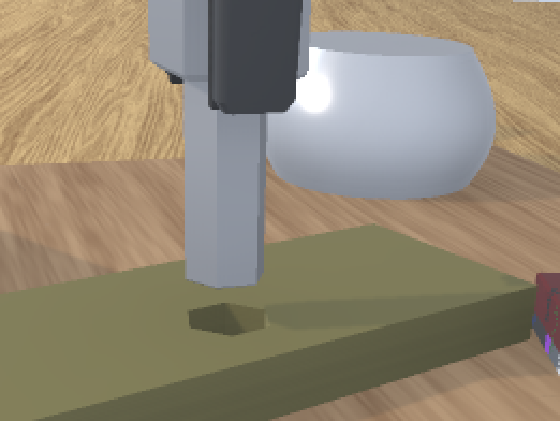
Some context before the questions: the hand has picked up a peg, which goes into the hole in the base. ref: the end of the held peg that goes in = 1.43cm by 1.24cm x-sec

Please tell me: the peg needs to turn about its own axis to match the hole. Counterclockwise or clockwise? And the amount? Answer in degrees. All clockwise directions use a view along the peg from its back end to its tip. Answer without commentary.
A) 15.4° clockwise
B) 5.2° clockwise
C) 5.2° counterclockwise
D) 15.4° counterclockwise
D

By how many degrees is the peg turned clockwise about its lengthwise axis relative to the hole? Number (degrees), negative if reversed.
+15.4

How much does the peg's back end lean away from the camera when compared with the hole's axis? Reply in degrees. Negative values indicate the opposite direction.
+1.6

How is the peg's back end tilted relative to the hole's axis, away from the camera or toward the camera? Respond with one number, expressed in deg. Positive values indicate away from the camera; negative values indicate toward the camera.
+1.6

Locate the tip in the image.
[224, 276]

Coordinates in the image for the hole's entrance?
[228, 318]

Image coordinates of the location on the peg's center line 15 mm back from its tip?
[225, 191]

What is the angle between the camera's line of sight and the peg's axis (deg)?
72.3°

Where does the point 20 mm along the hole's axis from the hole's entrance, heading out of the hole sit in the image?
[229, 208]

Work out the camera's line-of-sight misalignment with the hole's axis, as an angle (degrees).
68.4°

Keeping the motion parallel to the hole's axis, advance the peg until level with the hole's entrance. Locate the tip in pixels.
[224, 318]
